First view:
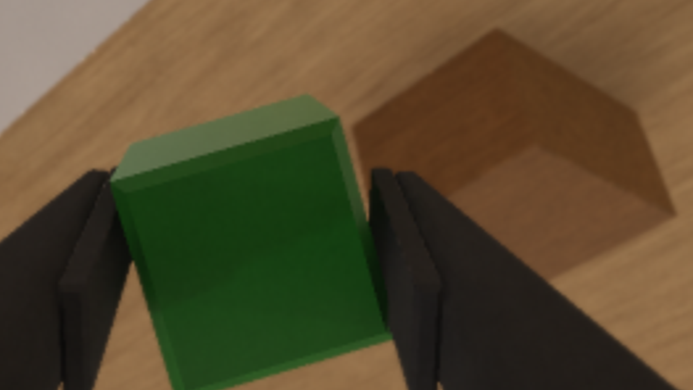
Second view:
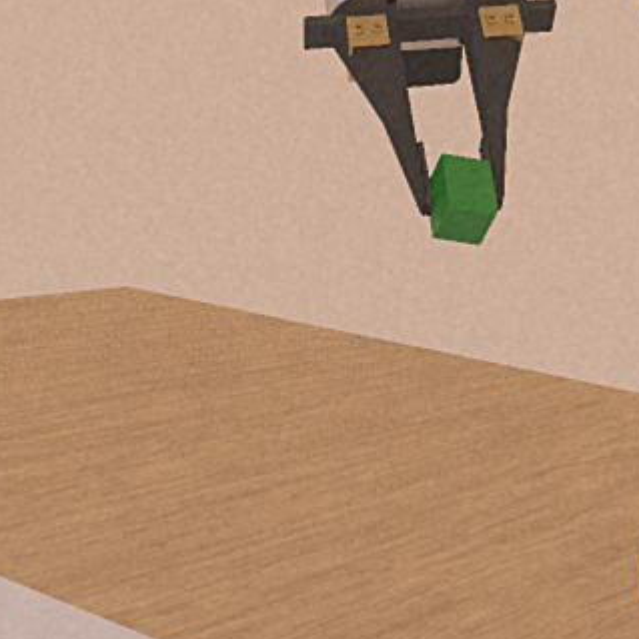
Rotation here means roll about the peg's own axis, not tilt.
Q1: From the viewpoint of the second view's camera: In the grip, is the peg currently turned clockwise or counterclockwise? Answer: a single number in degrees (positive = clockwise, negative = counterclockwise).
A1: 16
